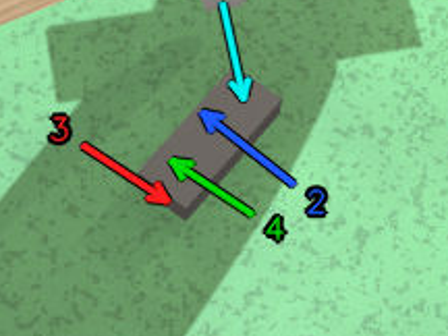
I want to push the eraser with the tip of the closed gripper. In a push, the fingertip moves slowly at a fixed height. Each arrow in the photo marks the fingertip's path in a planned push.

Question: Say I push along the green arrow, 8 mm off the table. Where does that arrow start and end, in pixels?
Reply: From (251, 213) to (173, 161)

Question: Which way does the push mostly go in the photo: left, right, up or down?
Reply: left

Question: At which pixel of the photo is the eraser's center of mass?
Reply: (210, 142)

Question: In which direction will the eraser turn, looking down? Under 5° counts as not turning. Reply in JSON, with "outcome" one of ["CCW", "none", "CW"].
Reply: {"outcome": "CW"}
